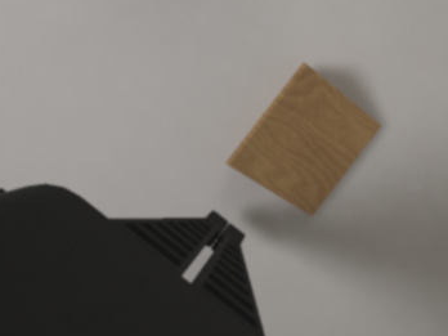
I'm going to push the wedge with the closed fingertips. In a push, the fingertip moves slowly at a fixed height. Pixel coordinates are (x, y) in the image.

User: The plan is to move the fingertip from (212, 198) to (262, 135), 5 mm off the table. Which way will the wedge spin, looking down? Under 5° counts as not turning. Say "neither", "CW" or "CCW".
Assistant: CW

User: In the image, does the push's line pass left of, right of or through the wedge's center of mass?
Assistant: Left of it
